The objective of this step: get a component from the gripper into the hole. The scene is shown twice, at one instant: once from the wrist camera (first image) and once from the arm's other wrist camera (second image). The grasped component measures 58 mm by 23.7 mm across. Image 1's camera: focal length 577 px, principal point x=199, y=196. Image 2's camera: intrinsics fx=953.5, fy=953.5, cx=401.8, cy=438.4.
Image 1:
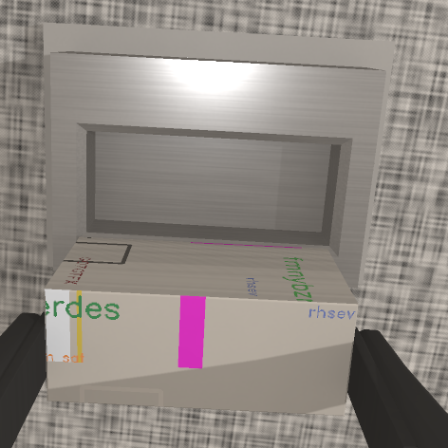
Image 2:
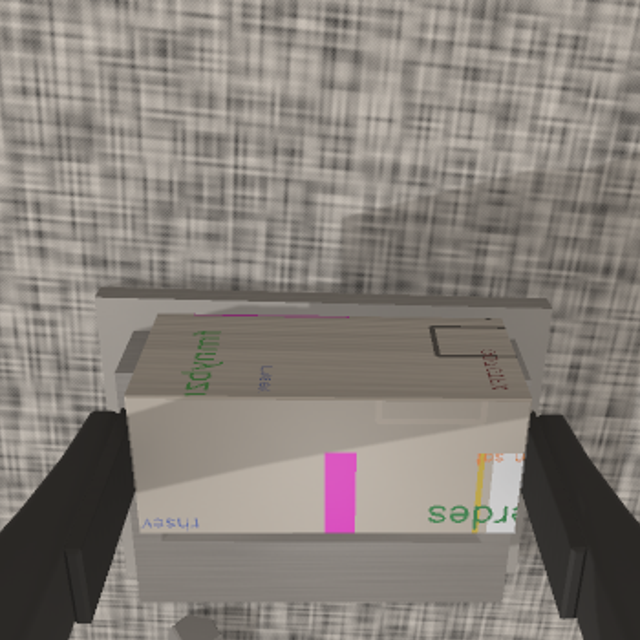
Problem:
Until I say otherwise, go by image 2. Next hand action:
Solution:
Shift the component 1.0 mm left and 23.4 mm to the far side. Then push it straight in.
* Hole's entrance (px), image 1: x=210, y=191
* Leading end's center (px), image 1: x=201, y=289
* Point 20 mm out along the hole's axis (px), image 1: x=210, y=216
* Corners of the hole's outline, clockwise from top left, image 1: x=84, y=132, x=342, y=146, x=330, y=248, x=84, y=234
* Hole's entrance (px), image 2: x=324, y=480
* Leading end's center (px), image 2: x=331, y=378
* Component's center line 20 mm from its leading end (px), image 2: x=331, y=434
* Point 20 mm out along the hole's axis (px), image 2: x=323, y=543
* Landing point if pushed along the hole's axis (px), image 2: x=331, y=370
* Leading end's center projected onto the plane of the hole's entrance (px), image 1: x=201, y=284
